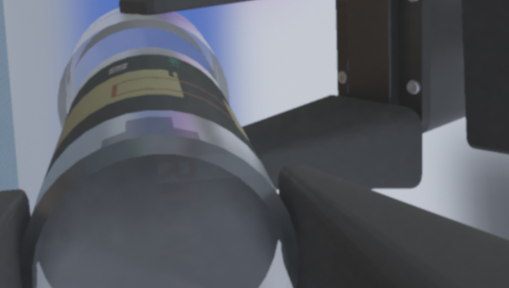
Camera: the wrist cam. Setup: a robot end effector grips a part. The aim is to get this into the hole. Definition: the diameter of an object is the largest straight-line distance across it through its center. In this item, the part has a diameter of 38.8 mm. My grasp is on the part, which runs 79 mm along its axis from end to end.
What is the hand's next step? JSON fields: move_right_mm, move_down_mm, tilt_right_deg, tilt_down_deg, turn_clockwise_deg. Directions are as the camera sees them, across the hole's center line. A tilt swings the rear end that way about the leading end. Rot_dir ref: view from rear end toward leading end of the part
{"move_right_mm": -1.0, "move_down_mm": 0.0, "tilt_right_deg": 0, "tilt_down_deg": 0, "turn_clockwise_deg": 0}
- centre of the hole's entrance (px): (144, 104)
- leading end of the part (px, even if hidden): (149, 124)
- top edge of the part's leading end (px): (148, 54)
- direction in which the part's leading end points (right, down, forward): [-0.05, -0.20, 0.98]
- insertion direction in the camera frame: [-0.05, -0.20, 0.98]

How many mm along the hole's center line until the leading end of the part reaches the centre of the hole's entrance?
Hard to tell when looking along the axis: probably 19 to 39 mm. A look from the side would settle it.
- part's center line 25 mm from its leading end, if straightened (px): (151, 156)
